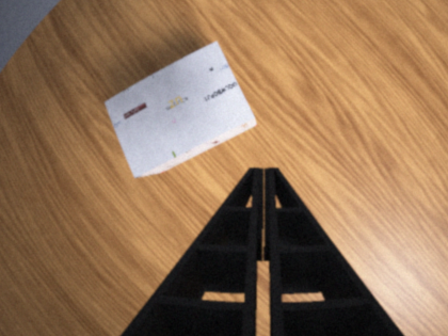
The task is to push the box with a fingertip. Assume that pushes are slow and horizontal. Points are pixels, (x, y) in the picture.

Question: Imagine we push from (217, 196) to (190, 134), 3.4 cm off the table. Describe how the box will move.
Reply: It slides along with almost no turn.
